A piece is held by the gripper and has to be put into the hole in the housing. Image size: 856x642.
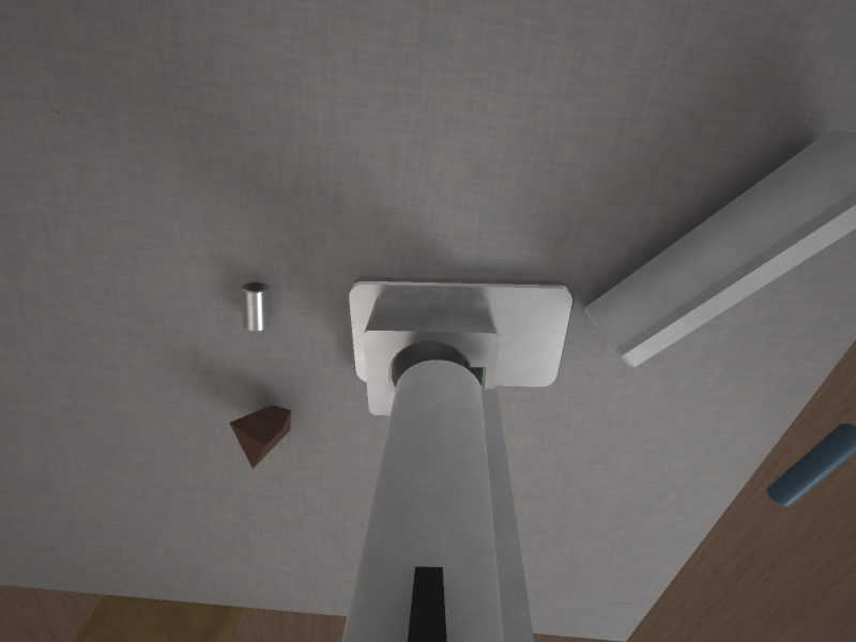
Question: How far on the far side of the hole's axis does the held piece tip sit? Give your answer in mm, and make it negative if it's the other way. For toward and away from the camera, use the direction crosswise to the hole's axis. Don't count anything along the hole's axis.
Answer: -3

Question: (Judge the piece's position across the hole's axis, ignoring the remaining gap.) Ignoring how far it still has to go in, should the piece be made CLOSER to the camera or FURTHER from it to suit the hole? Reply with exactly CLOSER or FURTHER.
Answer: FURTHER

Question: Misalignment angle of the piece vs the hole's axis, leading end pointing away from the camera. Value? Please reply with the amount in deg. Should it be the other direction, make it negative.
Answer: -1

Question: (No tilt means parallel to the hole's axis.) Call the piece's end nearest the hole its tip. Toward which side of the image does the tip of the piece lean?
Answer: Right

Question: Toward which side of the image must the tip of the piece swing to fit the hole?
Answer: Left

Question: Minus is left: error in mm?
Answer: 3 mm

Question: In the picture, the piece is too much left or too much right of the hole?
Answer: Too much right

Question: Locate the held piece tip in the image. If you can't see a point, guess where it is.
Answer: (438, 392)

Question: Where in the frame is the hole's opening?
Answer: (430, 376)

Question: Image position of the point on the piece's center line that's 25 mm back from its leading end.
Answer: (434, 454)

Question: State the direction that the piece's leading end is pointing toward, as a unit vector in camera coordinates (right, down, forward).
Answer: [0.06, -0.49, 0.87]

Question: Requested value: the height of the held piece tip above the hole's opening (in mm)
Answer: 12

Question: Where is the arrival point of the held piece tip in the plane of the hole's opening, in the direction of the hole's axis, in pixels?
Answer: (438, 371)
